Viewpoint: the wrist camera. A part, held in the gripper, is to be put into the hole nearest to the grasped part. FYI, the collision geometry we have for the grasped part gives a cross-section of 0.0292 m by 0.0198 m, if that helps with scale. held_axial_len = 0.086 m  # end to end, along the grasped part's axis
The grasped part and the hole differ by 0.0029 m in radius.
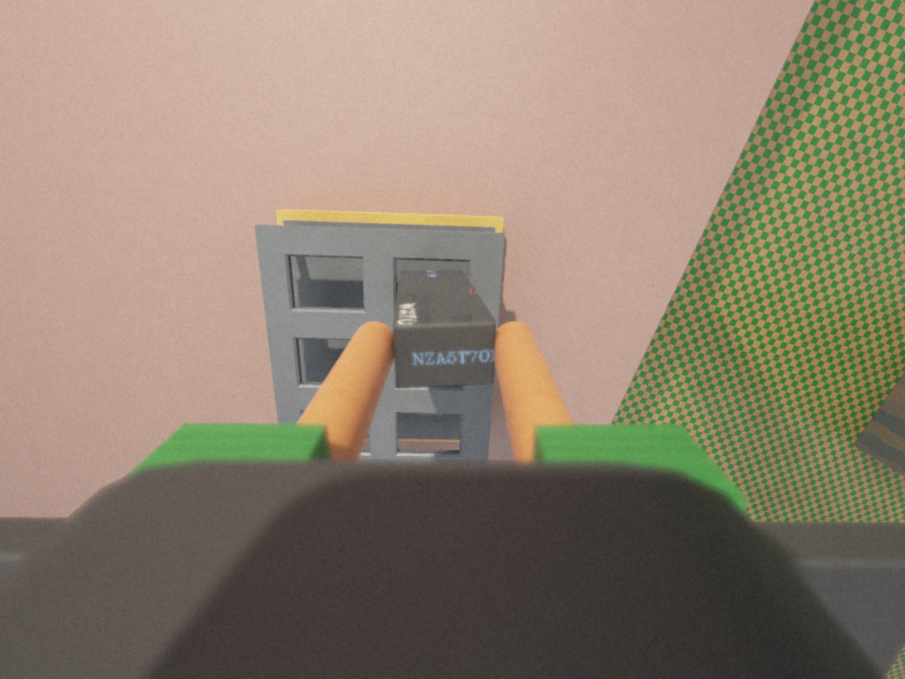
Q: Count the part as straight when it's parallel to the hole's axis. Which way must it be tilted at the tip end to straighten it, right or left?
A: right
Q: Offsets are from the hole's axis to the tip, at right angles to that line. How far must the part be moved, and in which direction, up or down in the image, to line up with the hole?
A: 1.1 mm up
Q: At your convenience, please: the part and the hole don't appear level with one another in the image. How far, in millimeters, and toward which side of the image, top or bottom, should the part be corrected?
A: Toward the top, 1.1 mm
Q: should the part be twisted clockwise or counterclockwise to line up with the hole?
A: clockwise
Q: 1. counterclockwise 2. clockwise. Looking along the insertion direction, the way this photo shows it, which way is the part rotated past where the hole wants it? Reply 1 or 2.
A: 1
